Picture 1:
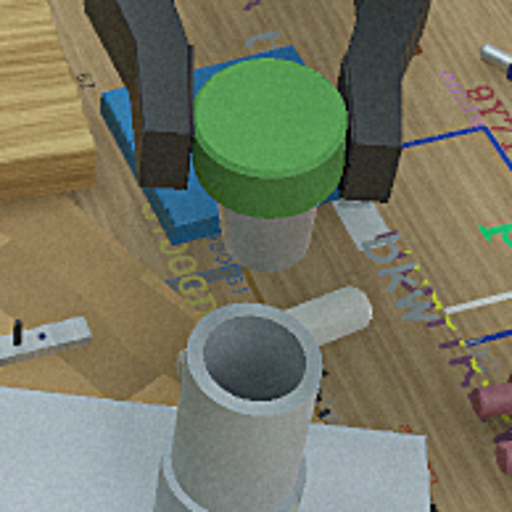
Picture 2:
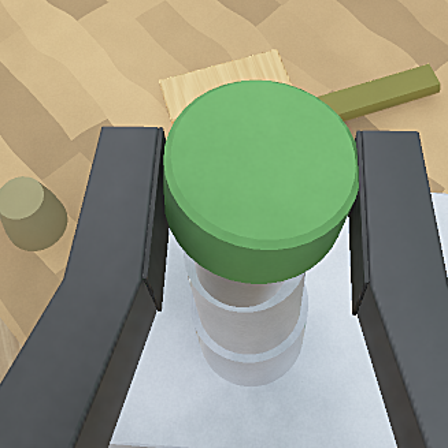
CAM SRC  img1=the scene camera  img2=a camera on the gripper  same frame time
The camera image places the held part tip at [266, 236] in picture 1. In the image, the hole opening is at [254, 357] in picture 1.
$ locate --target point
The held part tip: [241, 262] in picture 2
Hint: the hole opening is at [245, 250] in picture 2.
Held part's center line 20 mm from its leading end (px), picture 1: [267, 174]
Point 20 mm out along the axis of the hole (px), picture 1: [266, 297]
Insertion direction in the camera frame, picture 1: [-0.03, 0.73, 0.68]
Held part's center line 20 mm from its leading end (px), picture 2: [252, 213]
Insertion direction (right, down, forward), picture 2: [0.00, 0.51, 0.86]
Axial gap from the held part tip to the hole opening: 24.7 mm
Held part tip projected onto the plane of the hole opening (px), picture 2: [244, 302]
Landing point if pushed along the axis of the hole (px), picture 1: [251, 311]
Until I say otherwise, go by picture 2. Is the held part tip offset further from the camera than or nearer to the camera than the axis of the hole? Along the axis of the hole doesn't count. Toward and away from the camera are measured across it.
Nearer
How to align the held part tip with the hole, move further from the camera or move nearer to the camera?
Further
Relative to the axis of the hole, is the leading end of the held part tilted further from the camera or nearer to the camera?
Nearer
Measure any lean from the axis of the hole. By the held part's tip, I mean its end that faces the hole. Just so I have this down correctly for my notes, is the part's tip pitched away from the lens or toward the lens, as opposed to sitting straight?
Toward
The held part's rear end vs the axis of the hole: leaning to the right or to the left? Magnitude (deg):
Right, 7°
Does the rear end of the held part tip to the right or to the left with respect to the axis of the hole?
Right
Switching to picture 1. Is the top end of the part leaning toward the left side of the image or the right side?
Left side
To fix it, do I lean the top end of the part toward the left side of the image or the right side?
Right side
